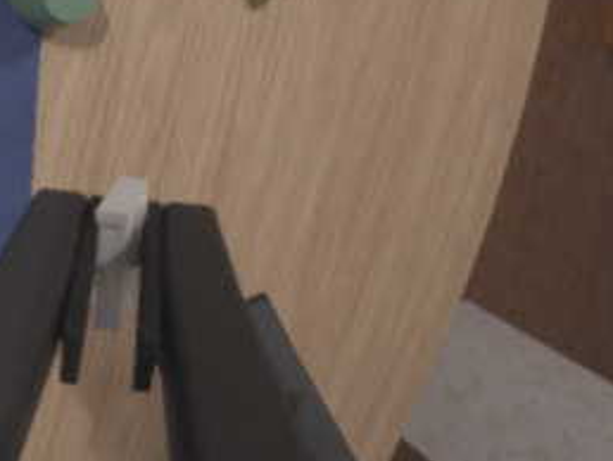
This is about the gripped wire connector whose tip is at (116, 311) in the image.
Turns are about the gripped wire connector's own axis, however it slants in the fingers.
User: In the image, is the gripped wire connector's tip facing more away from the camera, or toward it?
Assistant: Away
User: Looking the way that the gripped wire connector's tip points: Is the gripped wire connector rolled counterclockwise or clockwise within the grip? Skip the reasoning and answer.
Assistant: Clockwise
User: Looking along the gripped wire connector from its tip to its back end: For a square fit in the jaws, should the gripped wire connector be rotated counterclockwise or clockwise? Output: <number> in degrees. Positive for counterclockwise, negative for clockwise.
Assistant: -10.2
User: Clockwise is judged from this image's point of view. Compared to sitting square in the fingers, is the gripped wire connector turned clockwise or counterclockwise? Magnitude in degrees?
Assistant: Clockwise, 10.2°
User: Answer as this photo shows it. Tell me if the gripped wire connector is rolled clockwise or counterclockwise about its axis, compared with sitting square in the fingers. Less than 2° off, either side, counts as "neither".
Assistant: Clockwise
